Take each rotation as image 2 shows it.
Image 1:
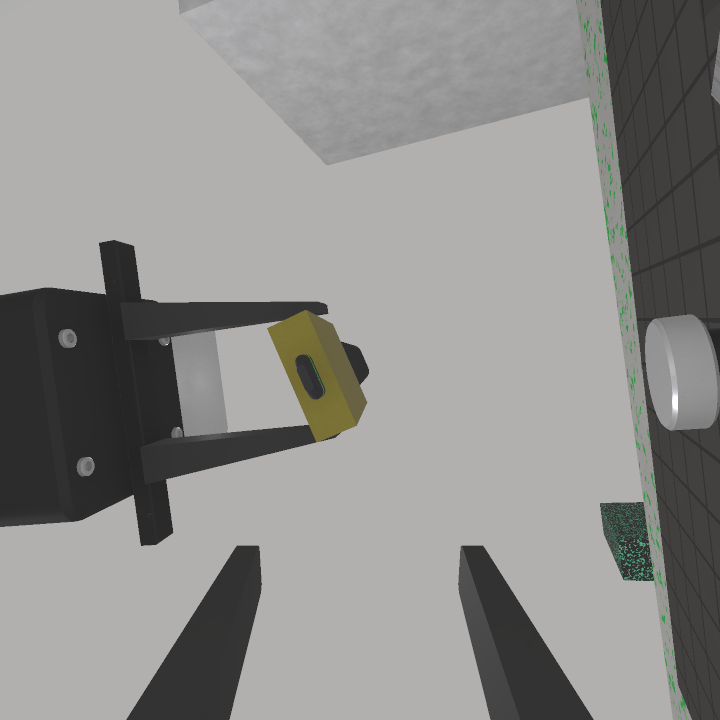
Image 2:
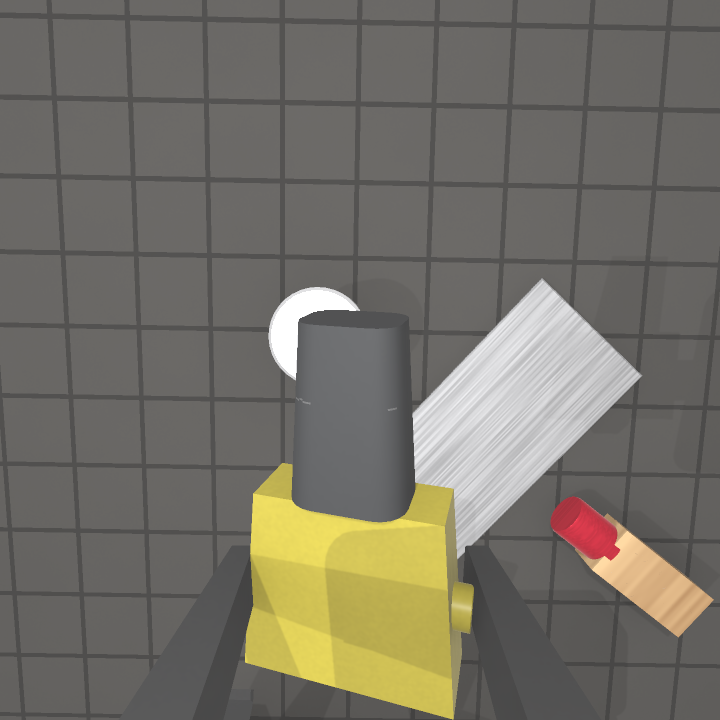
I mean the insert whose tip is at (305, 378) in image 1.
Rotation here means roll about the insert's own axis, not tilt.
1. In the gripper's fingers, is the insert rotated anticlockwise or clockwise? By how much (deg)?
clockwise, 17°
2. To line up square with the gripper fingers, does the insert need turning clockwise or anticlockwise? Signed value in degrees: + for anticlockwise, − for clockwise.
+17
